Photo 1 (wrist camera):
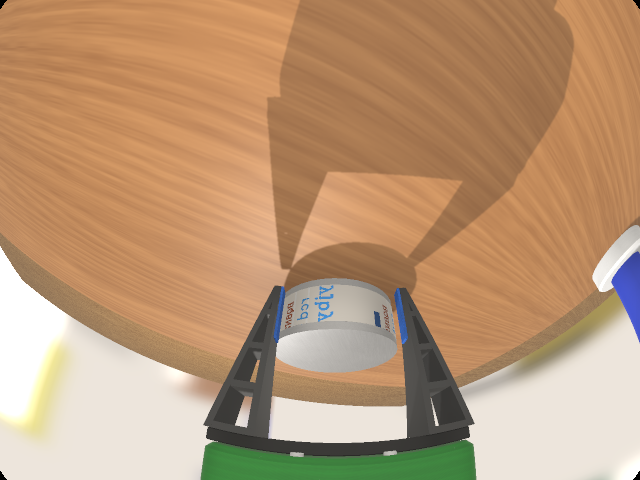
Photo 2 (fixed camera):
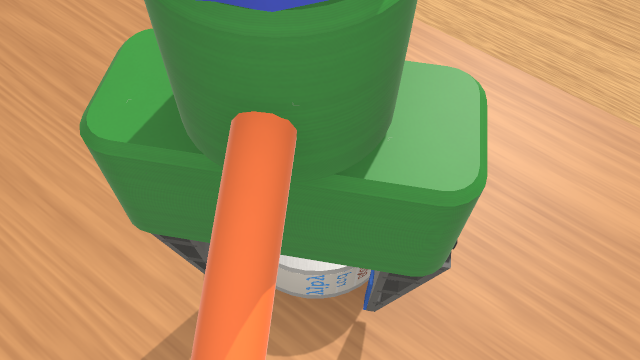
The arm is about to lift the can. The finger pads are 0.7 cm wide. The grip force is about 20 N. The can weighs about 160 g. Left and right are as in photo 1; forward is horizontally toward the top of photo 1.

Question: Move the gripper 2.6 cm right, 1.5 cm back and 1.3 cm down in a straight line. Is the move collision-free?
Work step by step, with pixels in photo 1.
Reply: Path of the gripper's tip: [340, 291] to [377, 289]
Height above the table: 1.1 cm to -0.2 cm
After 0.9 cm, a finger hits the can at [291, 334].
Answer: No
